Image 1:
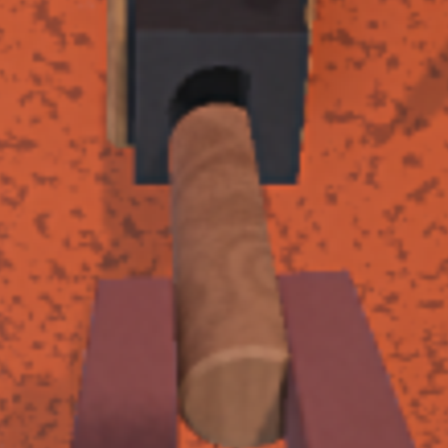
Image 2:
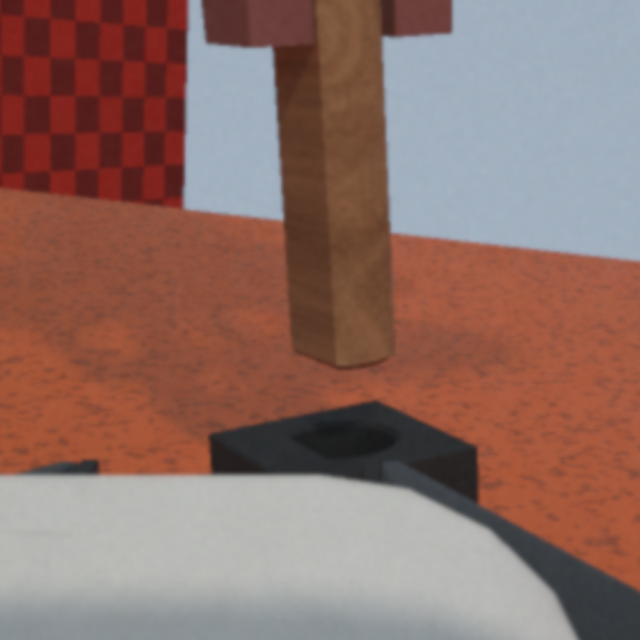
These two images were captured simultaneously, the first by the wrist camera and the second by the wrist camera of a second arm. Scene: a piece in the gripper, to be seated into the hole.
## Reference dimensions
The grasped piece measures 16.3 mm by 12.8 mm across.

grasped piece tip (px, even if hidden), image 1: (218, 145)
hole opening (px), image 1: (220, 112)
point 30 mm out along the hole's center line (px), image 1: (231, 200)
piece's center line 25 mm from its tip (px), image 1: (227, 227)
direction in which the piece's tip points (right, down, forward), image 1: [0.00, -0.42, 0.91]
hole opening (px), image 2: (338, 438)
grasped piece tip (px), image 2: (341, 357)
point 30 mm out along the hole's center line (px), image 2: (327, 241)
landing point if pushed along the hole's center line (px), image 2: (345, 437)
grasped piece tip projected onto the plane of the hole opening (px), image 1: (214, 112)
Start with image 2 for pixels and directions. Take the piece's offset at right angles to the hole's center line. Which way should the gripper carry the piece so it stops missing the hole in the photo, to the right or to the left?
It should carry it to the left.
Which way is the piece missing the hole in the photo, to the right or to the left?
It's missing it to the right.
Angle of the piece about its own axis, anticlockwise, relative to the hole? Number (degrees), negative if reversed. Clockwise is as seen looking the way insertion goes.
3
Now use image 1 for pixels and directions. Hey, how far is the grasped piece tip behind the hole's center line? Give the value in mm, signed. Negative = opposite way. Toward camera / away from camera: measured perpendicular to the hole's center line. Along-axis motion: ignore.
-0.2
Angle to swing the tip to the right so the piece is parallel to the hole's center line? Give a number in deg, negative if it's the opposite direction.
0
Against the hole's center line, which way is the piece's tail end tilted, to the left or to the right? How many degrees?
0°
